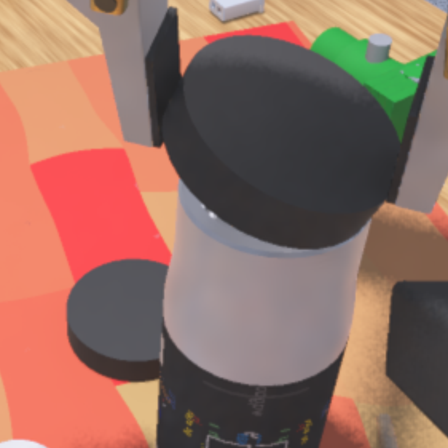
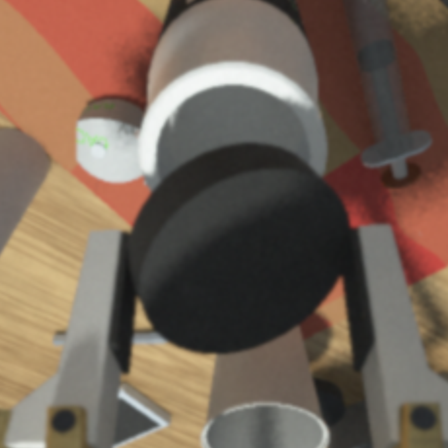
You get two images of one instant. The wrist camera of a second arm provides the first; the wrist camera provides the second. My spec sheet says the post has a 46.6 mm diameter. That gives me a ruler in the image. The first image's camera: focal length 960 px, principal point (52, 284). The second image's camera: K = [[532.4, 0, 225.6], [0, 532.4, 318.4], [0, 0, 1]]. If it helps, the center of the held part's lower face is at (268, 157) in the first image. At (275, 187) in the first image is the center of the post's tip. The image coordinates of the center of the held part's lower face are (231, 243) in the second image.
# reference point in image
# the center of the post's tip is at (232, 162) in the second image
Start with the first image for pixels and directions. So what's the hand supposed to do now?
Tilt the held part's rear end 20° left and 3° away from the camera, pivoting on its leading end. Shift the held part 0.25 cm right and 1.13 cm away from the camera. Then slide it straight on.

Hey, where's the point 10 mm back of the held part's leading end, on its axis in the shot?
(290, 126)

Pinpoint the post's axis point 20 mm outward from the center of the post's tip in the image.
(286, 119)

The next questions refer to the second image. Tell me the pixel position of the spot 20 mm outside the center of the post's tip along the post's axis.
(232, 207)

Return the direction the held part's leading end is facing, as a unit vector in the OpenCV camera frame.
[-0.34, -0.65, 0.68]

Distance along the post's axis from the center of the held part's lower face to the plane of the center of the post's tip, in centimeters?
1.77 cm

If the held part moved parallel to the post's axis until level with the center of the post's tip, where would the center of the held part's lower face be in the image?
(231, 202)

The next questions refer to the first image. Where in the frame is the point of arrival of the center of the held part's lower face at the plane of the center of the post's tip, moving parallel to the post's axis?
(259, 217)
